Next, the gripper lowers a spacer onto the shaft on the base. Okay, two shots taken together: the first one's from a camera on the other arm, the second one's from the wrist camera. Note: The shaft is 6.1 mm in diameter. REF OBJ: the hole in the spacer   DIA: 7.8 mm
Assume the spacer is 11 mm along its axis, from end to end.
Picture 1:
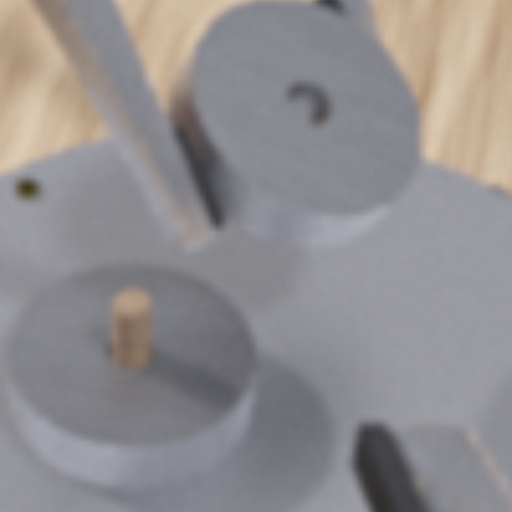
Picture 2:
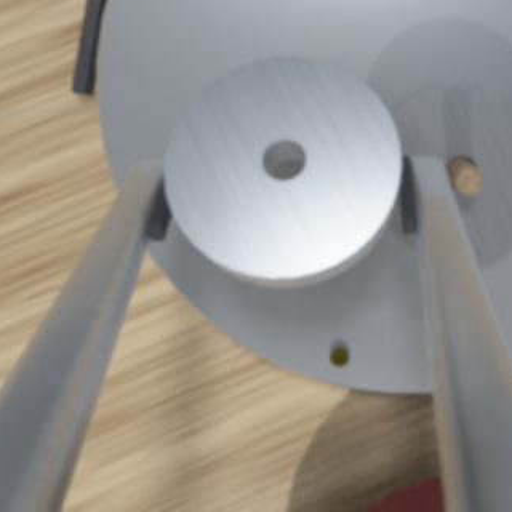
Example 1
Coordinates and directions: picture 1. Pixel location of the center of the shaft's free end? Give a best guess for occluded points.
(132, 300)
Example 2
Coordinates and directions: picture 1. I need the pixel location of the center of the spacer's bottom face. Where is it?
(279, 137)
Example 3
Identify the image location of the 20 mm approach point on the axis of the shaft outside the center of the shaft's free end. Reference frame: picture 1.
(135, 209)
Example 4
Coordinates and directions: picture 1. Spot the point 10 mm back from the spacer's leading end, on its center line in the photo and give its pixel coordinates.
(307, 105)
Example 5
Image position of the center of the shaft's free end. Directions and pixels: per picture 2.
(469, 180)
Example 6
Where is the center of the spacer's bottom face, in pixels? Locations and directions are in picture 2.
(290, 178)
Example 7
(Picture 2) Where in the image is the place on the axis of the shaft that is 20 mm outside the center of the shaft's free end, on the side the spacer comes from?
(486, 196)
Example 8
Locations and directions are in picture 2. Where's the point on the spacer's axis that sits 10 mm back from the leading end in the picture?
(284, 161)
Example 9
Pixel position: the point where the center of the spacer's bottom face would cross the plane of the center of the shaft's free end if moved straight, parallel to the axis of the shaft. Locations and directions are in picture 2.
(295, 170)
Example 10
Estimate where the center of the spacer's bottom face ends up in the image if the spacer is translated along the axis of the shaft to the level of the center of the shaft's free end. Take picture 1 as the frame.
(274, 187)
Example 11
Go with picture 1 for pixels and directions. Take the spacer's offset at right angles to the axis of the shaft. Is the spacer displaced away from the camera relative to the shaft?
Yes
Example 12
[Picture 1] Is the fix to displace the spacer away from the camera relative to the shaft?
No
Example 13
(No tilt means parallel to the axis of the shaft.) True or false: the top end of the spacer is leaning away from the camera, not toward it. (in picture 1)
False
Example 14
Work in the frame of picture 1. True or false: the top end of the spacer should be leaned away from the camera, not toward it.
True
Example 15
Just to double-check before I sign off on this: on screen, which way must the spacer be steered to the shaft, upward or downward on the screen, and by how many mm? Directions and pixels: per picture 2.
Downward, 3 mm
